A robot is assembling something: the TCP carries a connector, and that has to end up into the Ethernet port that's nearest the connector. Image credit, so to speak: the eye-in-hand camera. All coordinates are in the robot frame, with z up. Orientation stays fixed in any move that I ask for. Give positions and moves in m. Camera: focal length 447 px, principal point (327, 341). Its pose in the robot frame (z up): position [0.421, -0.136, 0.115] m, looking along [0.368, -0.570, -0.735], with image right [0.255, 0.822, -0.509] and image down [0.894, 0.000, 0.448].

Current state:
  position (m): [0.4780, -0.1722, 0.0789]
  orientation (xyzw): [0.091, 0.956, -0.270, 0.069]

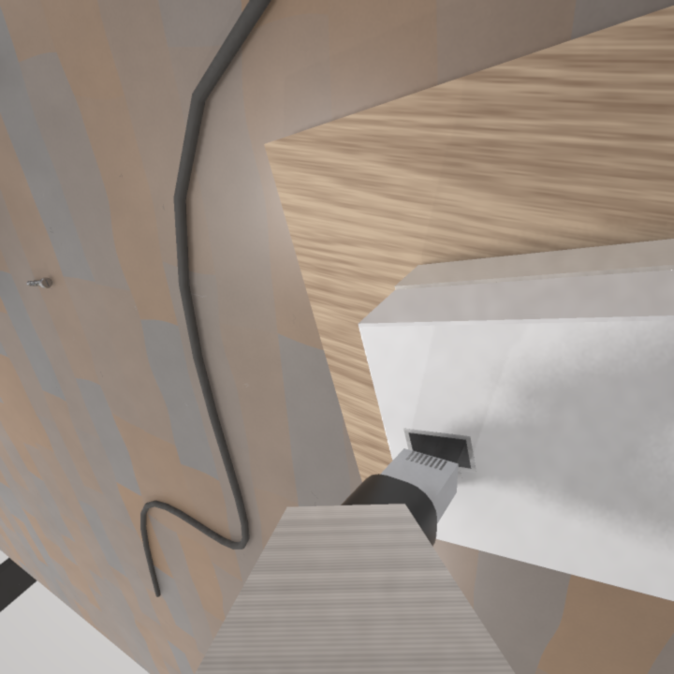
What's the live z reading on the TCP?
0.0789 m

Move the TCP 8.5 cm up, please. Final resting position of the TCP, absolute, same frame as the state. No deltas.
[0.4780, -0.1722, 0.1639]

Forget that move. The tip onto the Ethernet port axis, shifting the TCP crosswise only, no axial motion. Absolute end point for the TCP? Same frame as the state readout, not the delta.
[0.4749, -0.1707, 0.0789]
